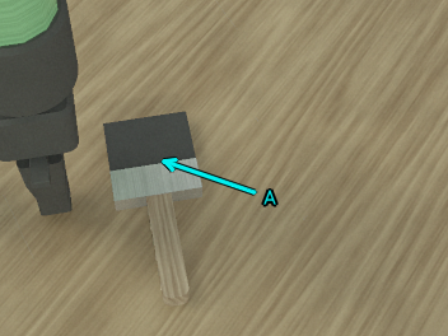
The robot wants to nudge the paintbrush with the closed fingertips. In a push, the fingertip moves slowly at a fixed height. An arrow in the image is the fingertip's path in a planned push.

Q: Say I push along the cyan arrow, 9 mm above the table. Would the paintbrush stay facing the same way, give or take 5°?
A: No
